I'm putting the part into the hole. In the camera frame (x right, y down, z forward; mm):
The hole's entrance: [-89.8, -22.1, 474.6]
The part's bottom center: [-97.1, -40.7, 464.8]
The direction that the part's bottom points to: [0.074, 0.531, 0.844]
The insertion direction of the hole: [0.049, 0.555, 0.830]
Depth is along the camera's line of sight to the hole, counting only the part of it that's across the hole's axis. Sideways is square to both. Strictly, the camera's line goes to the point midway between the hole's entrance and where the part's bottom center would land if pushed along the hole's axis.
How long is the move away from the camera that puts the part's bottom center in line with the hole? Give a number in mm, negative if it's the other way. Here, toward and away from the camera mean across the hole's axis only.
-11.6
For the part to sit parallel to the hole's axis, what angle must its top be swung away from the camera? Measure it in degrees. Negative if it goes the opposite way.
1
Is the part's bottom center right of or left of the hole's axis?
Left
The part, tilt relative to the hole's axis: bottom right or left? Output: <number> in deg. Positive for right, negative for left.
2
